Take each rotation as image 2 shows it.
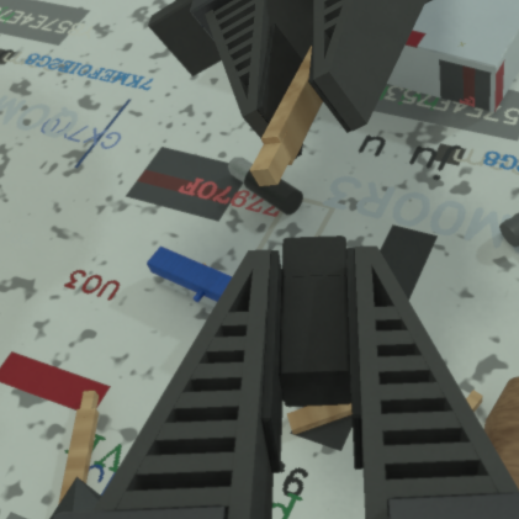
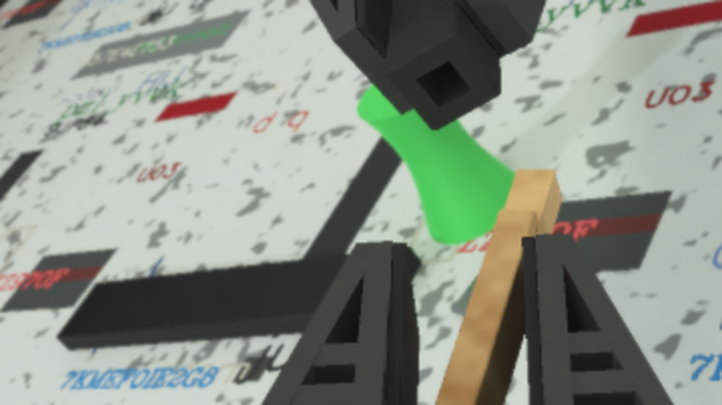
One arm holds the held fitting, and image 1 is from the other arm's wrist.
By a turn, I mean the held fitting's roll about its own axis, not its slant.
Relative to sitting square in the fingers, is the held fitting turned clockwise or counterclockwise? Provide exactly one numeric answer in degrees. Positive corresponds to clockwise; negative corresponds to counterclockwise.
-10
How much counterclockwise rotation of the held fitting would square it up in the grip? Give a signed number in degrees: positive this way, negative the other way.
-10
